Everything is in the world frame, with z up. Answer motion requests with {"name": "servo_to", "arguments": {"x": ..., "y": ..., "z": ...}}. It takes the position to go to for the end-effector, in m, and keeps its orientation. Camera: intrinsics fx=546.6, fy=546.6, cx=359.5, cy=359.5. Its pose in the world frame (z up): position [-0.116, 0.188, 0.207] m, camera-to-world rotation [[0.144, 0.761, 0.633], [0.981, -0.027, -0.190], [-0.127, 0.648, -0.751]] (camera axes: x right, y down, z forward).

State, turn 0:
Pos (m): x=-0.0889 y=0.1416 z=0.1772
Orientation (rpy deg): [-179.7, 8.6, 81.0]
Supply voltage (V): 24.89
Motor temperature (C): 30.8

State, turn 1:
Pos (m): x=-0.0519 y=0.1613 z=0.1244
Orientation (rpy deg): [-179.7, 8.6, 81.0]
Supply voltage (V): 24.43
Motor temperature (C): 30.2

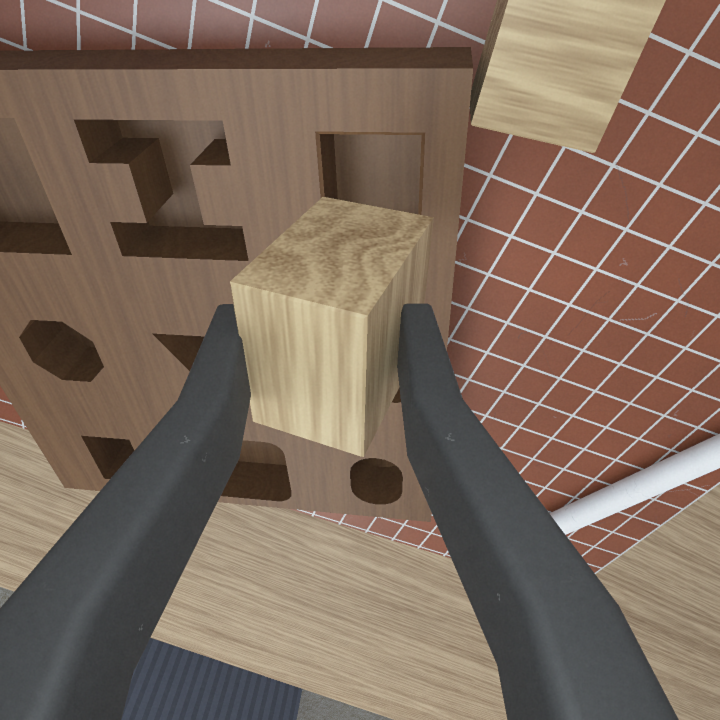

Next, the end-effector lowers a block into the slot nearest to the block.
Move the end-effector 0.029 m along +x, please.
{"name": "servo_to", "arguments": {"x": -0.0229, "y": 0.1613, "z": 0.1244}}
